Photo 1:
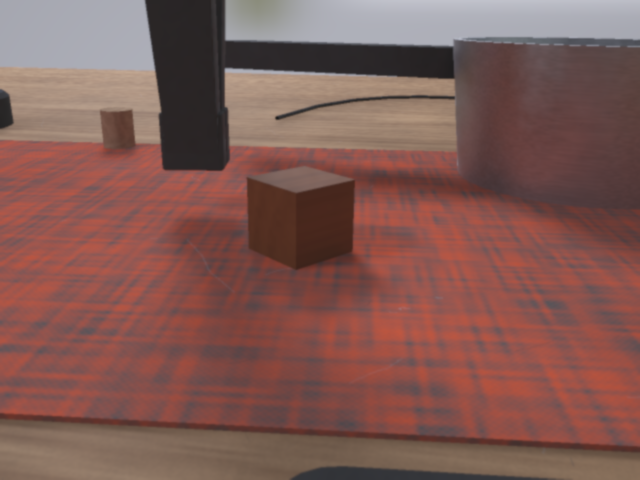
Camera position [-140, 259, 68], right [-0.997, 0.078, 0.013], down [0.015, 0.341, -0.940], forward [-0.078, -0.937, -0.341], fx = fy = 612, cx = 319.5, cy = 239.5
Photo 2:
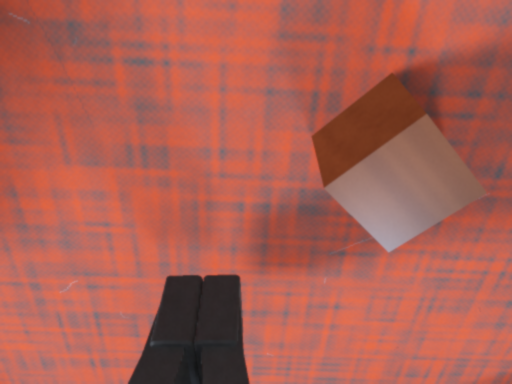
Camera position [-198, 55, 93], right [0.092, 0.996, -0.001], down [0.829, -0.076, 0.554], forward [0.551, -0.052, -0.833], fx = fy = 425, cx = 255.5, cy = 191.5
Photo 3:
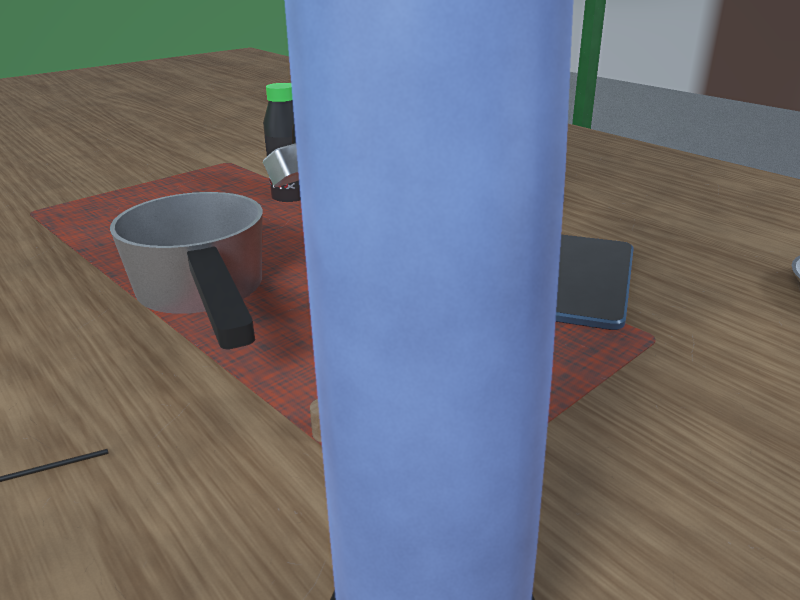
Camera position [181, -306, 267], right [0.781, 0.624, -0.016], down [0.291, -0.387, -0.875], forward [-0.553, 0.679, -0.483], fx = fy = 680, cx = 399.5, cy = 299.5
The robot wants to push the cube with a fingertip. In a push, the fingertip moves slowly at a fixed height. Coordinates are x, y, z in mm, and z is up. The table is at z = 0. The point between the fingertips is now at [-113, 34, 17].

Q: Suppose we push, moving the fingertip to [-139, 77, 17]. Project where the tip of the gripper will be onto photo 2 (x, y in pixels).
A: [379, 213]

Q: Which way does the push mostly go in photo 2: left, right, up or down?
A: right

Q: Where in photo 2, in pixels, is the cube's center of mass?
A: [390, 161]

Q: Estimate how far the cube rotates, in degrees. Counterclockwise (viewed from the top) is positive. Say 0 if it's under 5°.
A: 31

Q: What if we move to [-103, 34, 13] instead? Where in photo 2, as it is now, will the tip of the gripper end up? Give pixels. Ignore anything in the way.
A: [213, 320]
